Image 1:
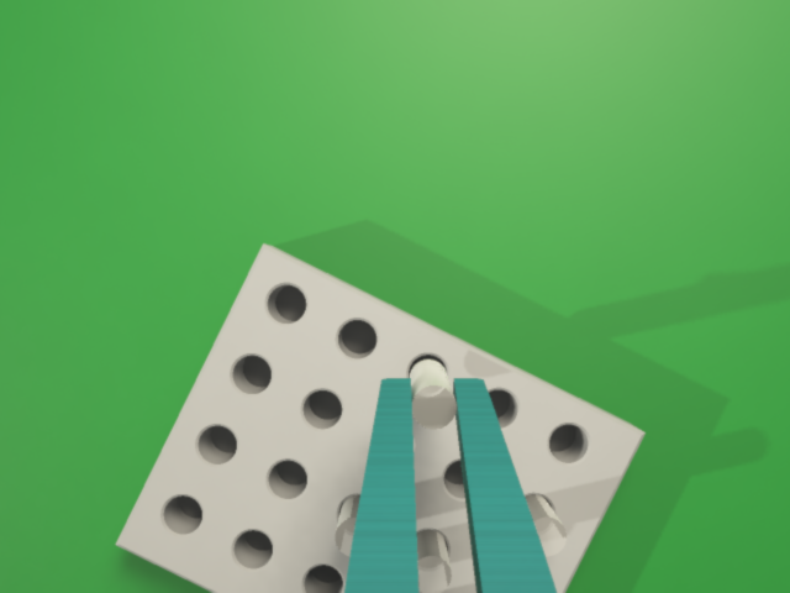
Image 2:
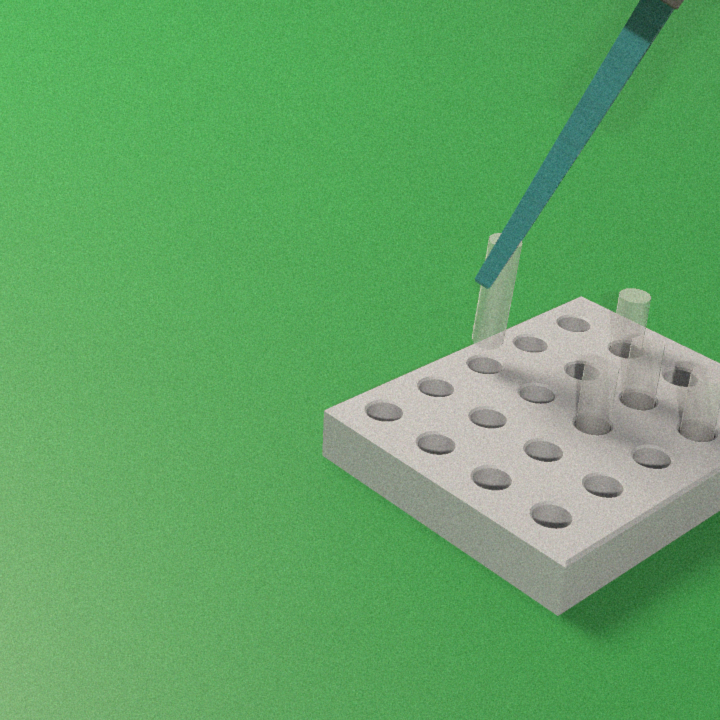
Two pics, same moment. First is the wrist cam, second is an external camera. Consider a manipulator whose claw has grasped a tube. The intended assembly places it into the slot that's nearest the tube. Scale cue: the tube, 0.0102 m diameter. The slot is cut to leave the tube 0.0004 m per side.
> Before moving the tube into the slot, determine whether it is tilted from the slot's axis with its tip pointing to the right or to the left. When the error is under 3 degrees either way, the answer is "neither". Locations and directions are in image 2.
left
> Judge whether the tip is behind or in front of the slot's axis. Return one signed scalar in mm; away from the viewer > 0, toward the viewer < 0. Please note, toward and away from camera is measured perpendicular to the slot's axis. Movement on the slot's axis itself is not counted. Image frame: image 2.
-0.3
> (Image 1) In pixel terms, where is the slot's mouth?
(428,374)
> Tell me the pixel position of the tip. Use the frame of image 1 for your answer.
(428,377)
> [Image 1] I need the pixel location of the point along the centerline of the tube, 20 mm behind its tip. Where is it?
(431,392)
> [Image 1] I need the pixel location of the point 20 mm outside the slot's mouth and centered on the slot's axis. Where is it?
(431,383)
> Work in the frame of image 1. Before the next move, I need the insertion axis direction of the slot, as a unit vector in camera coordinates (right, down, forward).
[0.00, -0.02, 1.00]
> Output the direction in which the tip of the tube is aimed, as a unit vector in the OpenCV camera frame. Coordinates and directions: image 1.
[0.00, -0.09, 1.00]
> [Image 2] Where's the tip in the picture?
(487,341)
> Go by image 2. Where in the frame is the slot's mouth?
(485,364)
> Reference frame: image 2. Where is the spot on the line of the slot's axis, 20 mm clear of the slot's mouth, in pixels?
(491,309)
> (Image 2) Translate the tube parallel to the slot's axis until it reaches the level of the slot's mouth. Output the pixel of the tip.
(484,364)
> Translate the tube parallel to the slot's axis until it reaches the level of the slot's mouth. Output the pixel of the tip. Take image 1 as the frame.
(427,374)
